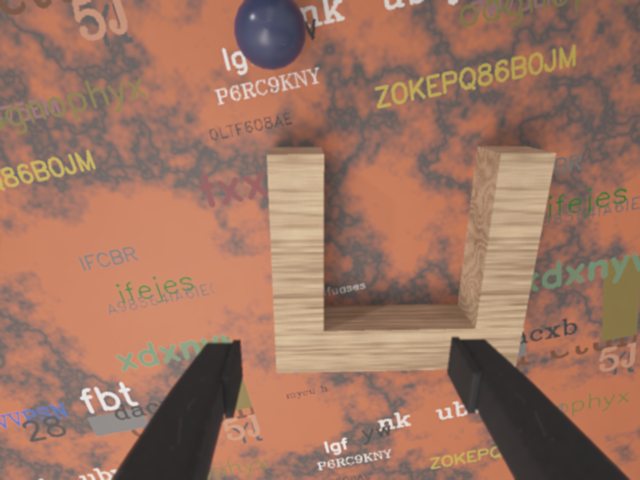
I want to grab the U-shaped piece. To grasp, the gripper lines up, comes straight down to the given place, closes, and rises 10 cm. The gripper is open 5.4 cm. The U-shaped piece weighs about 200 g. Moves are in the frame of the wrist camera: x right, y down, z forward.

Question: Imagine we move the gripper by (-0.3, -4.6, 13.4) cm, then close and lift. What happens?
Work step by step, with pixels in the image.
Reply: Open fingertips: (280, 214) and (371, 213)
Their height above the table: 1.4 cm
Way in: a finger hits the U-shaped piece at (275, 231).
Answer: A finger hits the U-shaped piece on the way in.

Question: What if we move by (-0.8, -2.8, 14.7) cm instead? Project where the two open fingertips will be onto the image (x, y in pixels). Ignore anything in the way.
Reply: (274, 244) and (360, 243)

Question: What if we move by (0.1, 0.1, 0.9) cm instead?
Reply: (250, 352) and (440, 349)

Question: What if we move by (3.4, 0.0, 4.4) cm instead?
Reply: (356, 323) and (501, 321)
